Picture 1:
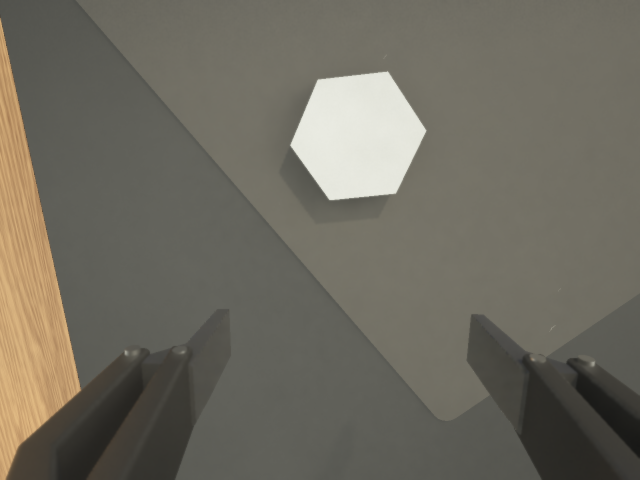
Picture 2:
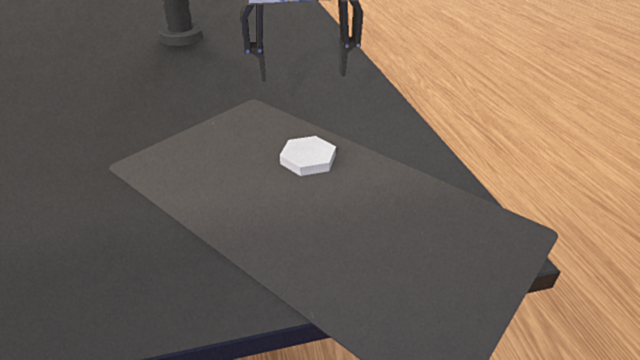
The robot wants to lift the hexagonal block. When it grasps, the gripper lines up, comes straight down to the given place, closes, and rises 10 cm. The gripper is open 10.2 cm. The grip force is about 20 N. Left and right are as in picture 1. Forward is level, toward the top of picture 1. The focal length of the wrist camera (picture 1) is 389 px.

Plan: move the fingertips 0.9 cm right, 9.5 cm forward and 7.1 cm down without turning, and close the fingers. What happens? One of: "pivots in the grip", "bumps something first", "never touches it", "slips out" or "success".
success

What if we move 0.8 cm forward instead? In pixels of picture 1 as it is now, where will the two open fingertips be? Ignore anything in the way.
[228, 314] and [469, 319]

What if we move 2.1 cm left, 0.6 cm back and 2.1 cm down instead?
[198, 324] and [408, 329]

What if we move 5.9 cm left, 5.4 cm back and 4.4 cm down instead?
[152, 386] and [329, 390]
